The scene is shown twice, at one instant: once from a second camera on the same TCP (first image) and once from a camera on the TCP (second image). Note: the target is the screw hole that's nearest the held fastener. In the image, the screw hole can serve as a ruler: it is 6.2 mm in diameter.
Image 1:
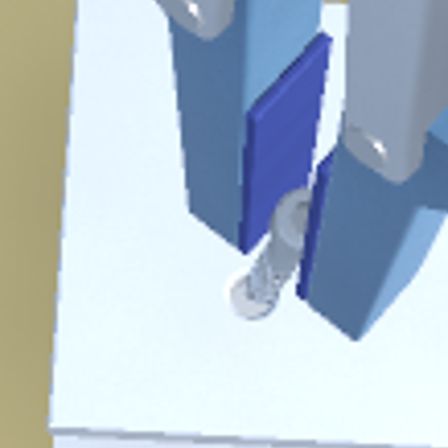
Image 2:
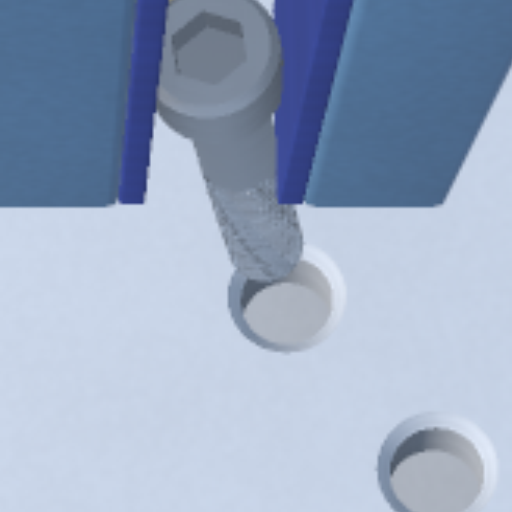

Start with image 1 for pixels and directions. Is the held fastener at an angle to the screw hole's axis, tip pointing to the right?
no

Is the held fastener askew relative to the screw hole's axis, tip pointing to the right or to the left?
left

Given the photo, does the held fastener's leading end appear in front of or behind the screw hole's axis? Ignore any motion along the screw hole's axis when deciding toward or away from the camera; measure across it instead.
in front

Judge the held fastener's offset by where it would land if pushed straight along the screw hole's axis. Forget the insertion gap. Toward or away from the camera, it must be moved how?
Away from the camera

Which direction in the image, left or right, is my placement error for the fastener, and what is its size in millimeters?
Right, 0.9 mm

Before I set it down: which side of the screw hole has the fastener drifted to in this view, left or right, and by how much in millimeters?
Right, 0.9 millimeters

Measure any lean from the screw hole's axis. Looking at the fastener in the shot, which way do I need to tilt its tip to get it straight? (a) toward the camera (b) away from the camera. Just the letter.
a

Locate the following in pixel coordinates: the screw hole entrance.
[251, 293]

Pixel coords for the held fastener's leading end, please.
[260, 287]

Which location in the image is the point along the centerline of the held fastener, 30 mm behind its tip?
[304, 224]

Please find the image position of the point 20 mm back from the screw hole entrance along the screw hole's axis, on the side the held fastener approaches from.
[266, 246]

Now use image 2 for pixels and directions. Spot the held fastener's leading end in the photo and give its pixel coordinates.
[266, 246]

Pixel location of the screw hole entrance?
[286, 296]

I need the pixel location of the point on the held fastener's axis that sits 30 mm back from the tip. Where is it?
[213, 64]

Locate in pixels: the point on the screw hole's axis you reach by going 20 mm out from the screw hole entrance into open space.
[287, 187]

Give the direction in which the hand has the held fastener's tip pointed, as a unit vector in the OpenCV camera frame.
[0.17, 0.27, 0.95]

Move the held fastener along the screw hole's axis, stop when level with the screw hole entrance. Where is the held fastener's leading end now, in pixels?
[266, 285]

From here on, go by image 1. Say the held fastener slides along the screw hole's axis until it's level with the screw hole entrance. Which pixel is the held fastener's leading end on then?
[255, 303]
